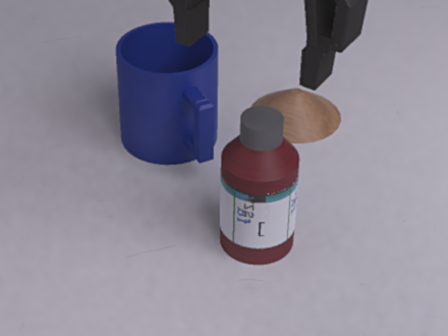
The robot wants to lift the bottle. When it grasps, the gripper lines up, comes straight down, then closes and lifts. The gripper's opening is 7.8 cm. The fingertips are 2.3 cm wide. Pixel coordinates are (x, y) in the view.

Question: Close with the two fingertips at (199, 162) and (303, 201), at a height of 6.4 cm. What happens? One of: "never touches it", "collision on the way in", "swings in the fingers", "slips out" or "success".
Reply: success
